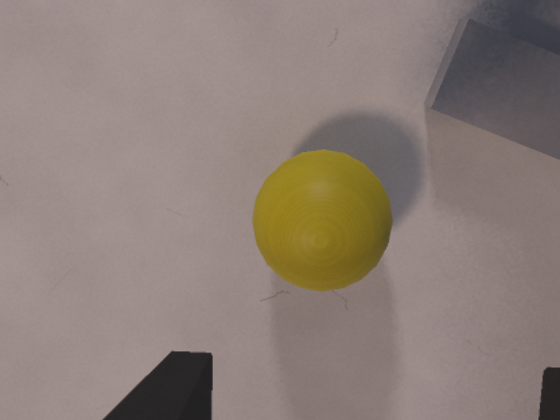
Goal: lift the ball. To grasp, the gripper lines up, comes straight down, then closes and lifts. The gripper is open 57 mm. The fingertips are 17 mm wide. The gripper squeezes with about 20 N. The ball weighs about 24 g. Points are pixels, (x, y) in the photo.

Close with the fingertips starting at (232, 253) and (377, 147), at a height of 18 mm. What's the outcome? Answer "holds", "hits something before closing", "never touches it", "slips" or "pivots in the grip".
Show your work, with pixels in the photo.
Way in: clear.
The fingers overlap it by 25 mm from their tips.
Width at the pads: 42 mm
Once gripped, the pads press on it head-on.
Weight: about 24 g
Center of mass: (322, 219), 7 mm horizontally from the middle of where it's gripped
The pads can hold that.
Answer: holds
